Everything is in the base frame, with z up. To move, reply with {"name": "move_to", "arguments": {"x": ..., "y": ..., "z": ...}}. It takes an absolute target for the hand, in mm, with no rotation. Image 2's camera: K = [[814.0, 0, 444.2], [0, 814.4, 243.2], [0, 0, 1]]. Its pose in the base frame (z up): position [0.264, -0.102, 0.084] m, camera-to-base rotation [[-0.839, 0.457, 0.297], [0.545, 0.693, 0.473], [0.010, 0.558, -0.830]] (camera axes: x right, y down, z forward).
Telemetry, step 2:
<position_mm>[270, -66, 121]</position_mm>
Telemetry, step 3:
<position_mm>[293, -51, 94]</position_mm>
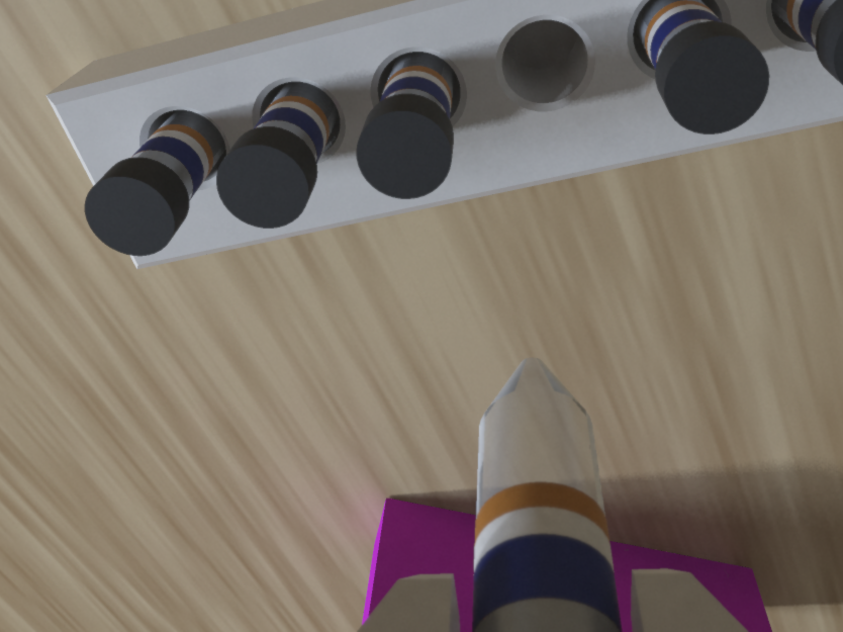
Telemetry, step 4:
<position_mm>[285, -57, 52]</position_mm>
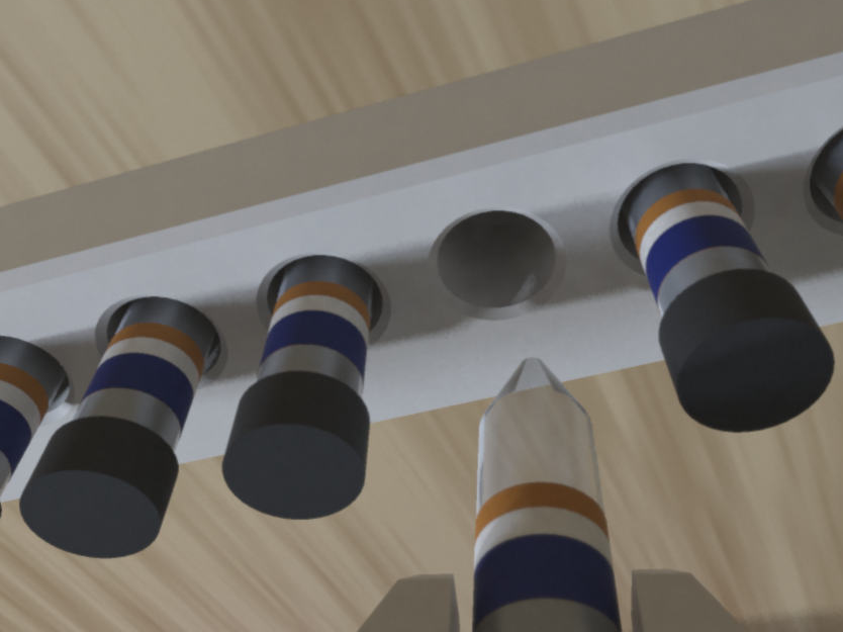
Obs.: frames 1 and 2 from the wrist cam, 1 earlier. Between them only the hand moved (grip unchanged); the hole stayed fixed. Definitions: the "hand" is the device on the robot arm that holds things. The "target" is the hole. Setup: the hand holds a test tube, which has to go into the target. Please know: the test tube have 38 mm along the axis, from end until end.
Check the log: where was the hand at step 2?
[270, -66, 121]

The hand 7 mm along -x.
{"name": "move_to", "arguments": {"x": 278, "y": -57, "z": 52}}
